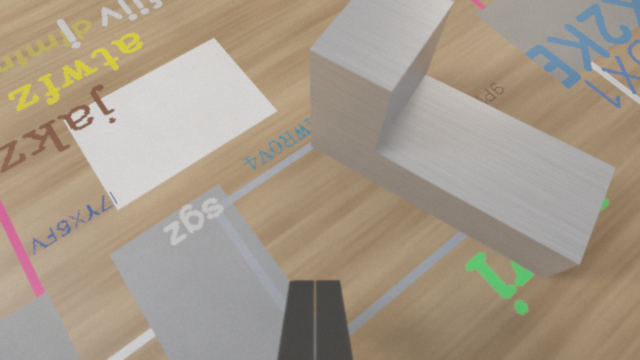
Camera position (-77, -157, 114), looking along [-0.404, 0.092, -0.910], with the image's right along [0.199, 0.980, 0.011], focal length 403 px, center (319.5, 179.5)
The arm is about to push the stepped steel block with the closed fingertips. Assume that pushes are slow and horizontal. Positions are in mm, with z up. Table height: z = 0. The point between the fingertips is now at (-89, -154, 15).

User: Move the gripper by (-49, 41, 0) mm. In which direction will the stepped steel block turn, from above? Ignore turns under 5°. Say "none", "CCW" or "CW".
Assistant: CW
